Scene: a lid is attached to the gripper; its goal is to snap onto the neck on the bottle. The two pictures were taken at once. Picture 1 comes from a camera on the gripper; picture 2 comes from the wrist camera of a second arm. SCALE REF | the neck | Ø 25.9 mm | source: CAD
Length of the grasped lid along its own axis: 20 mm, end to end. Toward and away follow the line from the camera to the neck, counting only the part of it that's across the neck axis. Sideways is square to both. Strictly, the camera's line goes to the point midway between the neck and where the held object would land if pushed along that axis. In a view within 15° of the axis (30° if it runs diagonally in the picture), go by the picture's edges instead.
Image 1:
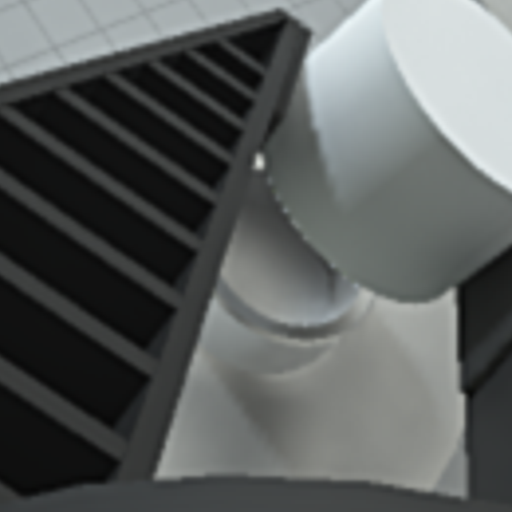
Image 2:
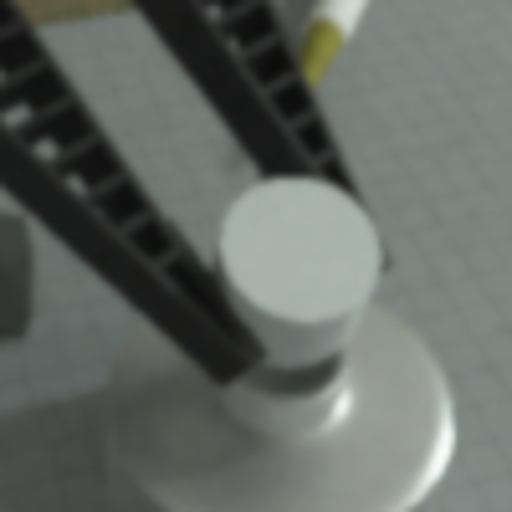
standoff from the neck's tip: 16.6 mm
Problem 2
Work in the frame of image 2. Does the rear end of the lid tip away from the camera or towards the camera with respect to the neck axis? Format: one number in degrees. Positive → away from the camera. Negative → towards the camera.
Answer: -15.8
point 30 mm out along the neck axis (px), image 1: [415, 119]
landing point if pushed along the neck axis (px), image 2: [277, 354]
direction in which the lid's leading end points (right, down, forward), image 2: [-0.15, 0.56, 0.82]
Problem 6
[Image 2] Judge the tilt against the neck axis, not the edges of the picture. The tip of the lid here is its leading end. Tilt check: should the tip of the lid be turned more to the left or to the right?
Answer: right
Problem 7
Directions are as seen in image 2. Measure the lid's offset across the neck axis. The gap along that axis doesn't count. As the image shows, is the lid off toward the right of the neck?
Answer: No
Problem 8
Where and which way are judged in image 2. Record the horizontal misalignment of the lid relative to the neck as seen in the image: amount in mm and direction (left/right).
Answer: 1.3 mm left
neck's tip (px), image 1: [287, 244]
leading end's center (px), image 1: [360, 190]
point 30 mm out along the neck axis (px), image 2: [295, 246]
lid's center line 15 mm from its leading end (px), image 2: [296, 260]
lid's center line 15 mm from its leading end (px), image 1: [453, 112]
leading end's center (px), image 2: [283, 297]
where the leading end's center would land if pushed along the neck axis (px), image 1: [293, 254]
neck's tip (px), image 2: [284, 353]
